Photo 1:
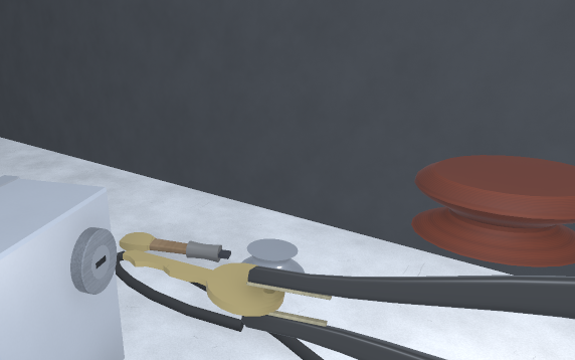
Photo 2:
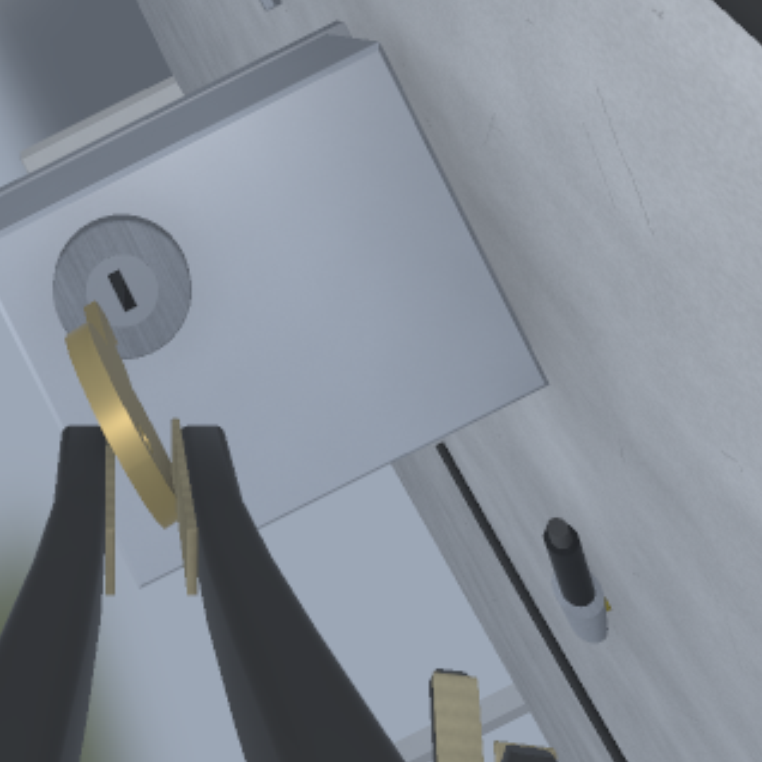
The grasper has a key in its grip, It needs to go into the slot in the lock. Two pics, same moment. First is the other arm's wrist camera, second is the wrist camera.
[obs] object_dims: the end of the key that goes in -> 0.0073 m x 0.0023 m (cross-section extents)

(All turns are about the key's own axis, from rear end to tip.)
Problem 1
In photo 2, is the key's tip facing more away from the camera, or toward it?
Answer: Away

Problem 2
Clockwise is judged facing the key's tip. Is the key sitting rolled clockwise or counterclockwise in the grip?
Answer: Clockwise
